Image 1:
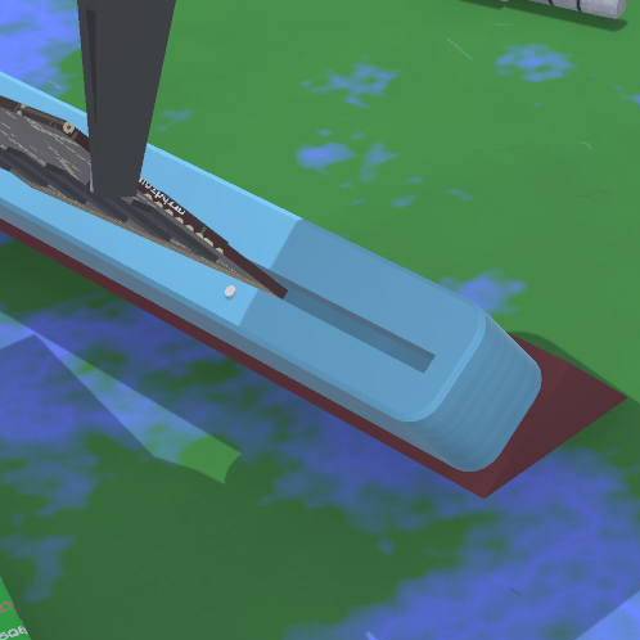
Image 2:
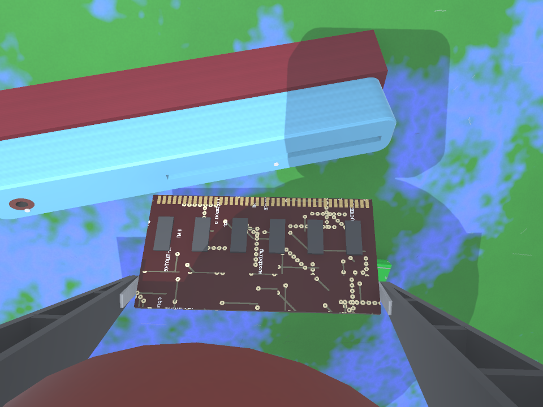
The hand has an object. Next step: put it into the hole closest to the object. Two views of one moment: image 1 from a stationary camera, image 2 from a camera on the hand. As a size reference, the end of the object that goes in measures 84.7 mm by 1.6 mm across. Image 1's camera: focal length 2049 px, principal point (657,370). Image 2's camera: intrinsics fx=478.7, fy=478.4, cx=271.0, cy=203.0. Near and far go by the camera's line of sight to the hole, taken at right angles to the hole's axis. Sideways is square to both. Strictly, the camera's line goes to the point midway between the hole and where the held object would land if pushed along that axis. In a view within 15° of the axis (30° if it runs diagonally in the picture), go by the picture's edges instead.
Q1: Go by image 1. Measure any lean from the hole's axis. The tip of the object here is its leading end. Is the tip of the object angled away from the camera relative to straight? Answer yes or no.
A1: no
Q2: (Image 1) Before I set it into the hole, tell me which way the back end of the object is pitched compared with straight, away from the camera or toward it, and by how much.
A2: Away from the camera by 13.5°
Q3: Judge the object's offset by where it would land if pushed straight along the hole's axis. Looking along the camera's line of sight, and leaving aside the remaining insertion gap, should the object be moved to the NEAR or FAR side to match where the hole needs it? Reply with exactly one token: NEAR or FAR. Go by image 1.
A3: NEAR
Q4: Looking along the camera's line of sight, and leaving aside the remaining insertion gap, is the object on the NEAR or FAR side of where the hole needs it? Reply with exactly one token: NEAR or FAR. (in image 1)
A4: FAR
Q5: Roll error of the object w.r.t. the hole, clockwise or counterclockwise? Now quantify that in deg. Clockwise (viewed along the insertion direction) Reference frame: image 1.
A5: 0.0°
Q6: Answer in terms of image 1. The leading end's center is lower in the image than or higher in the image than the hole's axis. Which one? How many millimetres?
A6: Lower, 5.8 mm
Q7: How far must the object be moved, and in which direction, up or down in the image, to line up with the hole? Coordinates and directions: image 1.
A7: 5.8 mm up
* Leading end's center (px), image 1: (149,235)
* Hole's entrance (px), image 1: (246,269)
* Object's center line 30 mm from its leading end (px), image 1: (9,131)
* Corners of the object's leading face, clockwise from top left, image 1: (42,182), (282,288), (276,297), (37,190)
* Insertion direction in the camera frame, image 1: [0.37, 0.41, 0.83]
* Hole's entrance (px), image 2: (276,157)
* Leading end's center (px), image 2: (262,197)
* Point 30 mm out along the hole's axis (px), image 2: (293,223)
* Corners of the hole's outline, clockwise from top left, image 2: (166,175), (381,135), (379,141), (168,179)
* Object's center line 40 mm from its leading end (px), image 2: (257,297)
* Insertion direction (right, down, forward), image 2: [-0.21, -0.85, 0.48]
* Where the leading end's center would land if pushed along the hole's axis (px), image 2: (255,167)
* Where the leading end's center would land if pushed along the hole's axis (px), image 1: (197,274)
